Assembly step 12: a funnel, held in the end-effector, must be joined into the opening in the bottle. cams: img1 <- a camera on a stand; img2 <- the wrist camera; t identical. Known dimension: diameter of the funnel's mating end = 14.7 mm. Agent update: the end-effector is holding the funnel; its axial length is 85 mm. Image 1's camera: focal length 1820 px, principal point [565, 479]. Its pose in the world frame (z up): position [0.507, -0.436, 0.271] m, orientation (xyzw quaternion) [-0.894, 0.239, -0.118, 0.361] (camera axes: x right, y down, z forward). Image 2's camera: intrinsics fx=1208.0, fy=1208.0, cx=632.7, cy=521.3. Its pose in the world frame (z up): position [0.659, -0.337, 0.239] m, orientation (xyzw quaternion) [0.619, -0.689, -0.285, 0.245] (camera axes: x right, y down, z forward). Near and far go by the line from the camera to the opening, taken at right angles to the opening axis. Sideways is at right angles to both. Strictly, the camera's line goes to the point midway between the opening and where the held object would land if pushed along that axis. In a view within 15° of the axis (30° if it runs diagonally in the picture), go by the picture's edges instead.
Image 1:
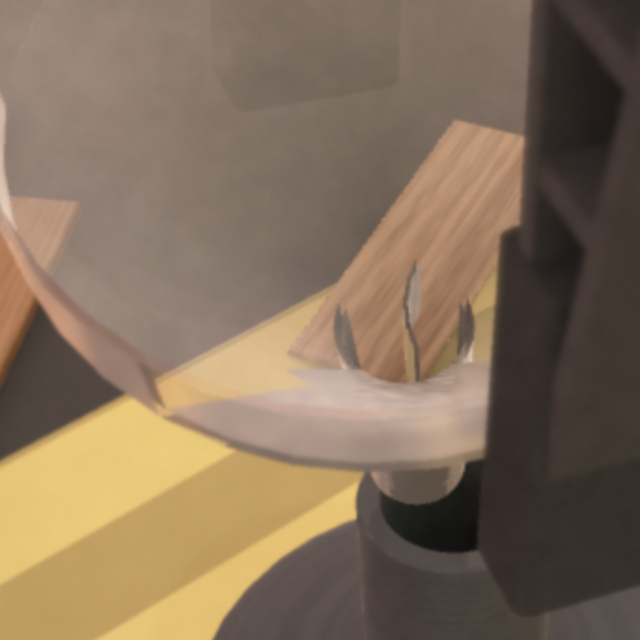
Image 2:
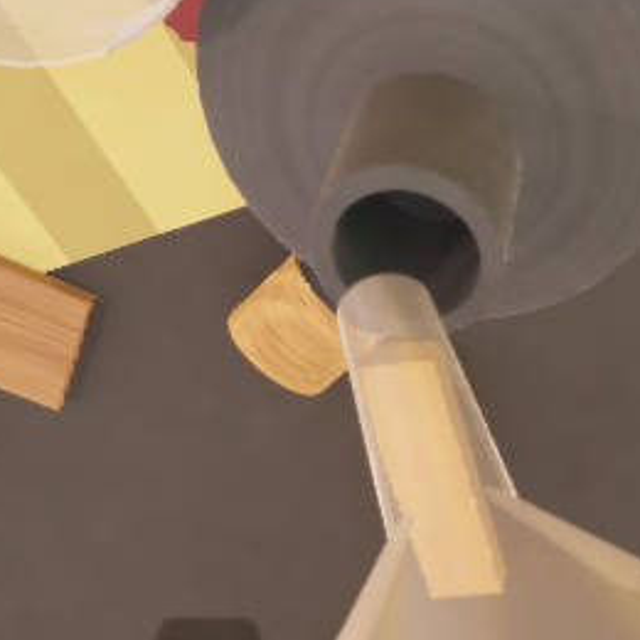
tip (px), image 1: [417, 459]
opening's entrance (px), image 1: [454, 497]
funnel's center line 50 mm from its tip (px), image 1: [397, 260]
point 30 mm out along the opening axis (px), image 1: [453, 312]
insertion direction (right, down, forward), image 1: [-0.04, 0.70, 0.71]
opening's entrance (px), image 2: [406, 257]
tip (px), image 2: [384, 311]
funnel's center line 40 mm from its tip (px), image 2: [468, 562]
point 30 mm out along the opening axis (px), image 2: [364, 408]
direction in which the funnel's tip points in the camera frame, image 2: [-0.34, -0.76, 0.56]
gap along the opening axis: 0.0059 m
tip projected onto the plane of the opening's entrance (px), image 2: [392, 284]
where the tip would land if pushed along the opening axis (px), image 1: [418, 493]
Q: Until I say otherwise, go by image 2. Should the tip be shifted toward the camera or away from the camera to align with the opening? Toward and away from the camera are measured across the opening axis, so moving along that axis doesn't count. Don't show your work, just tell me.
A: toward
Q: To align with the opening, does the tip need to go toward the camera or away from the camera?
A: toward
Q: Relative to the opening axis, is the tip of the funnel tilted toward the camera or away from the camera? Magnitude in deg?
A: toward, 1°
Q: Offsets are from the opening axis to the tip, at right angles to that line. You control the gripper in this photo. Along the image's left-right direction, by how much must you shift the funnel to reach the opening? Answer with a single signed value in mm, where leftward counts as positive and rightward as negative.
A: -0.8 mm
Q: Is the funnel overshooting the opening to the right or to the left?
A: left
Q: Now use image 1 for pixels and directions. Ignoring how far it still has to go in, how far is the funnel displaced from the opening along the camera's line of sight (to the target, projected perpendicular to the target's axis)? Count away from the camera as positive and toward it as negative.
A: +0.8 mm
